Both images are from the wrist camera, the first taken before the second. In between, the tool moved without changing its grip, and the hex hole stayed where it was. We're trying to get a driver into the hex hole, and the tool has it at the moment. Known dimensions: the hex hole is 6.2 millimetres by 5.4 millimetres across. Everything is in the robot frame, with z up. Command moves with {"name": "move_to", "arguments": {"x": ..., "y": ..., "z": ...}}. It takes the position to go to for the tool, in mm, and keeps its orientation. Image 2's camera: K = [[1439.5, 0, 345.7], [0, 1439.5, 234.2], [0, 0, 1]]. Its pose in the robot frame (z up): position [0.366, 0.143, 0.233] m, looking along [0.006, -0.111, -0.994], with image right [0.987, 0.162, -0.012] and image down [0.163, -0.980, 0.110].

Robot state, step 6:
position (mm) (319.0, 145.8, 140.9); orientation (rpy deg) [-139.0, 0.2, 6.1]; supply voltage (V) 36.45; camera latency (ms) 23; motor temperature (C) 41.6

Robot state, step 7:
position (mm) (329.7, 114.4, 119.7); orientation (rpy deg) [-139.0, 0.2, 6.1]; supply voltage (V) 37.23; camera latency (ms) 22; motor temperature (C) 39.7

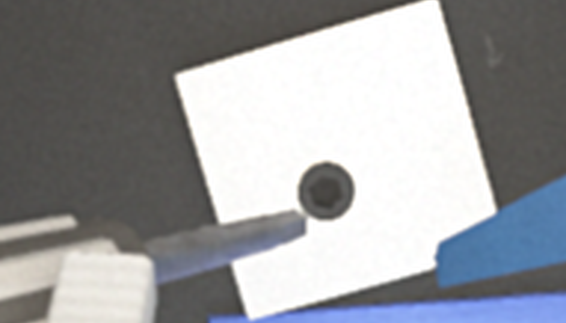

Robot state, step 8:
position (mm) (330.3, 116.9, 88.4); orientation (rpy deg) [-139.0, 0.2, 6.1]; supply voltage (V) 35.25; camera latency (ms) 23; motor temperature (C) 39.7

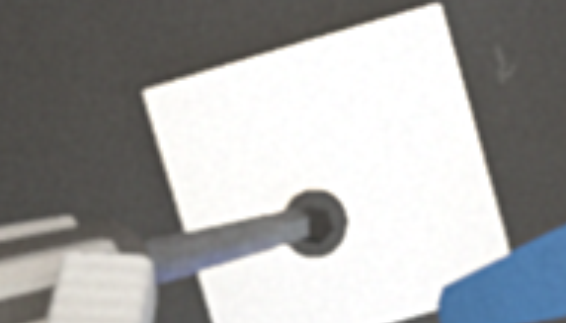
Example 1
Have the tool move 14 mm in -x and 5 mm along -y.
{"name": "move_to", "arguments": {"x": 316.3, "y": 111.9, "z": 88.4}}

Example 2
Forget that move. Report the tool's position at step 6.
(319.0, 145.8, 140.9)

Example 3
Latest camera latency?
23 ms
